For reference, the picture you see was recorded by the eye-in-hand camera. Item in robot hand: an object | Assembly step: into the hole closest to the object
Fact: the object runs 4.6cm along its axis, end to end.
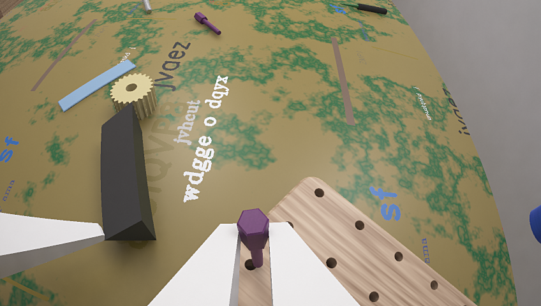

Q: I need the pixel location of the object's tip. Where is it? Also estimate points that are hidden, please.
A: [257, 262]
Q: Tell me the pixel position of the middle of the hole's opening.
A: [250, 264]
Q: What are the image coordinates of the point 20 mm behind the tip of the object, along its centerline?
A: [256, 249]
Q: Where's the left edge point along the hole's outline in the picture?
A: [244, 264]
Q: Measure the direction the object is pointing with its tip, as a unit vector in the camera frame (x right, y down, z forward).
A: [0.00, 0.62, 0.79]
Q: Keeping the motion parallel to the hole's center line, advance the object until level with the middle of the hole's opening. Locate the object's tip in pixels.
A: [257, 263]
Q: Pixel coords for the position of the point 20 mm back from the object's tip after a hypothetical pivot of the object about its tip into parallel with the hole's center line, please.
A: [262, 250]
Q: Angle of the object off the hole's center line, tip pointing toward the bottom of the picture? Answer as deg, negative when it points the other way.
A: 2
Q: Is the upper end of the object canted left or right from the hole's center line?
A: Left
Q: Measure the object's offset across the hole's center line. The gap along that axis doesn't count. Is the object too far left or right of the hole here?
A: right
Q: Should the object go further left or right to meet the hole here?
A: left
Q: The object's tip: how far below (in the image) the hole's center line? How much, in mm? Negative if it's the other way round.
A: -0.5
